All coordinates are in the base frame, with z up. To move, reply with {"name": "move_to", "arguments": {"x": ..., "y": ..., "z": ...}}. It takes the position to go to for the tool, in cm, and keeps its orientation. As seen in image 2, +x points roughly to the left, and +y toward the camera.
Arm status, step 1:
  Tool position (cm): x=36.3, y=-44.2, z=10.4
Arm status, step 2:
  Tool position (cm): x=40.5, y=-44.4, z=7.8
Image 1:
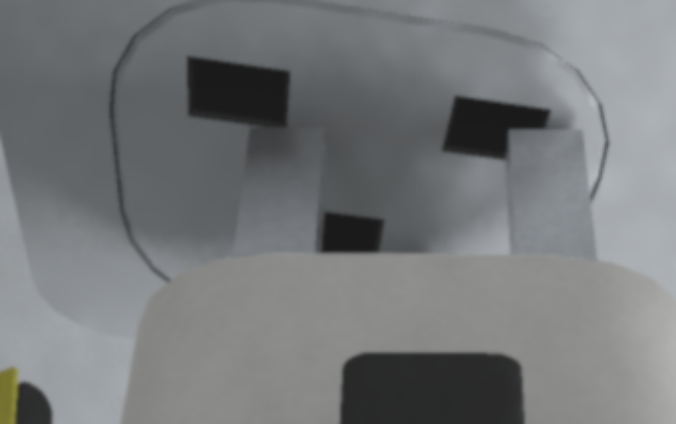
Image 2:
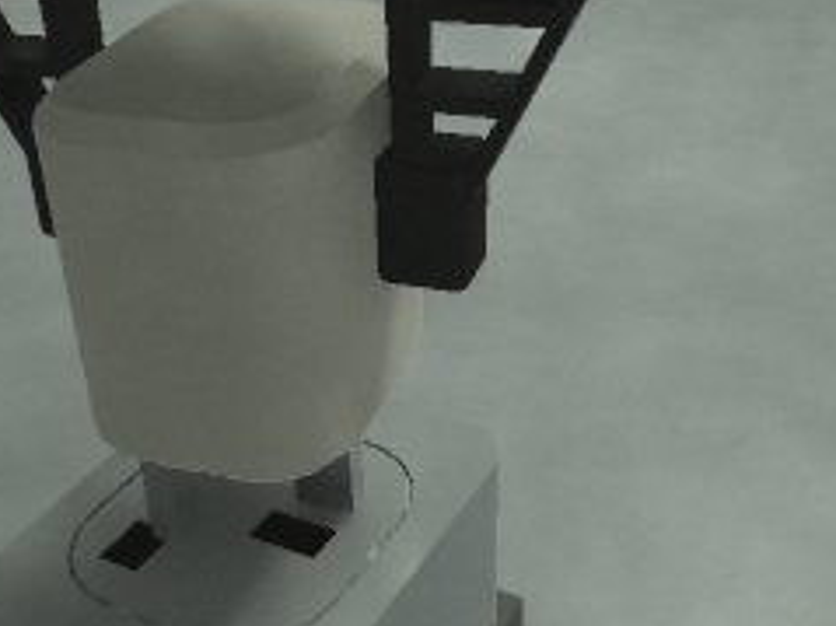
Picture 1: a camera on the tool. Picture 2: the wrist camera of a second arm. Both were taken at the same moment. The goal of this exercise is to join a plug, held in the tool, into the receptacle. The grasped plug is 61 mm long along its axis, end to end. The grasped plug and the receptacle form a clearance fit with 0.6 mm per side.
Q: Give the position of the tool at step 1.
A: x=36.3, y=-44.2, z=10.4
